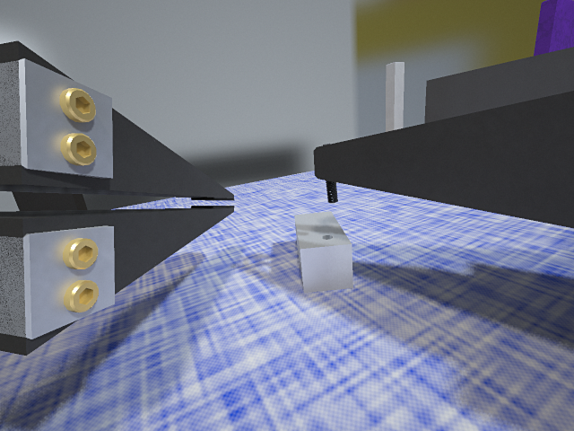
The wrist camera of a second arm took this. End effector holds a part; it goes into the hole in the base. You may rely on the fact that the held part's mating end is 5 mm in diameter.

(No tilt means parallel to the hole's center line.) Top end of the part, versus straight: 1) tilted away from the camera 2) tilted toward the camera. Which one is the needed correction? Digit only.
1
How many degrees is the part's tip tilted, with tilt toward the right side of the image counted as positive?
2.6°
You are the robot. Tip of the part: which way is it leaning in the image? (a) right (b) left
a
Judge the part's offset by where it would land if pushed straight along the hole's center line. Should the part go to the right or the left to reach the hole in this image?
The left
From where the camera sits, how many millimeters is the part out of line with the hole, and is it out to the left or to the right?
4 mm, to the right
